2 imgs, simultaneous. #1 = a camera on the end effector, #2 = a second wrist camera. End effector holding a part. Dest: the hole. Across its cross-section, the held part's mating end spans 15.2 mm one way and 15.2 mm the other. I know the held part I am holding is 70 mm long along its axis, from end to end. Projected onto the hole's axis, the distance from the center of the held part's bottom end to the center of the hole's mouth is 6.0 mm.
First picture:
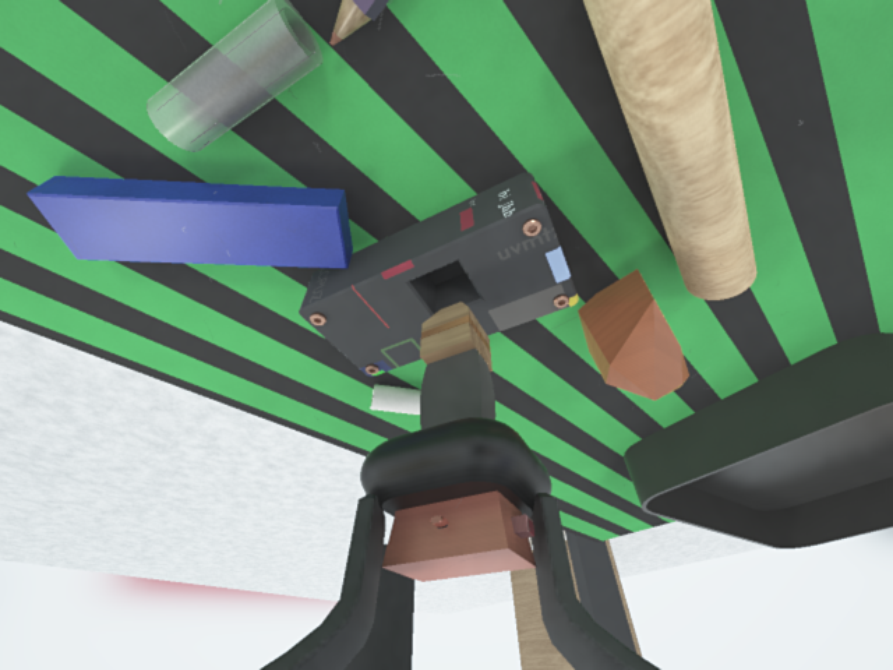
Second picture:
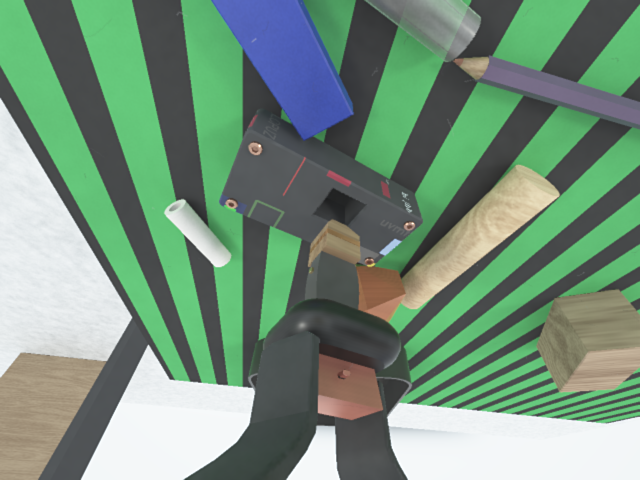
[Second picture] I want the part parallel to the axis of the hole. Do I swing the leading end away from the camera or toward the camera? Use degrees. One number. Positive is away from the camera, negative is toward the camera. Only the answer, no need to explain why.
-1

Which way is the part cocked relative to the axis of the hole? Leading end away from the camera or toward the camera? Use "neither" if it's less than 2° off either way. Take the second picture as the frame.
neither

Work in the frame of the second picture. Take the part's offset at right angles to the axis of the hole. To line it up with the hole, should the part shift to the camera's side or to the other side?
the camera's side

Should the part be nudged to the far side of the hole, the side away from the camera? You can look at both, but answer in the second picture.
No

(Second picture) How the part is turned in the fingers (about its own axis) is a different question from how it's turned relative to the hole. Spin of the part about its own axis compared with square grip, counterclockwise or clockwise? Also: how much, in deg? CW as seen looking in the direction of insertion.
Counterclockwise, 27°

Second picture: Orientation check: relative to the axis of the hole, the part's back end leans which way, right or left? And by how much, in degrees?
Left, 1°

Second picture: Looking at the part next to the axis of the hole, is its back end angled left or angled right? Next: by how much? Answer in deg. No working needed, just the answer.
Left, 1°

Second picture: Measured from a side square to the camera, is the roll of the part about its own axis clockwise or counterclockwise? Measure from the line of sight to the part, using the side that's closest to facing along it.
Clockwise

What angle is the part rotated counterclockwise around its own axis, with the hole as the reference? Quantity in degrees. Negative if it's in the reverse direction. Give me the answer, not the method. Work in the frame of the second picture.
1
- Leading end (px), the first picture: [456, 313]
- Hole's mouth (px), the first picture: [445, 291]
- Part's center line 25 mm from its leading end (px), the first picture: [457, 376]
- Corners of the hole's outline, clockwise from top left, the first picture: [408, 282], [458, 261], [481, 299], [435, 317]
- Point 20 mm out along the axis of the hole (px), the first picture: [447, 337]
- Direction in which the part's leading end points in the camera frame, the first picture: [-0.01, -0.71, 0.70]
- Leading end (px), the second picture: [335, 227]
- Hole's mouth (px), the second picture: [339, 210]
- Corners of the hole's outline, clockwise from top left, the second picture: [332, 189], [366, 206], [345, 229], [313, 215]
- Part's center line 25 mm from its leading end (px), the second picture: [333, 272]
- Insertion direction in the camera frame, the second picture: [0.03, -0.70, 0.71]
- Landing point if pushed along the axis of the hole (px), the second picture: [335, 218]
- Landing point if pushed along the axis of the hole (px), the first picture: [455, 300]

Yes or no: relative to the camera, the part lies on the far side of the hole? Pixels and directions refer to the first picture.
Yes

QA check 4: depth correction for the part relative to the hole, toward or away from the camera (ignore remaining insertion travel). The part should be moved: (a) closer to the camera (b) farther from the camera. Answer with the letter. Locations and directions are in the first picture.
a
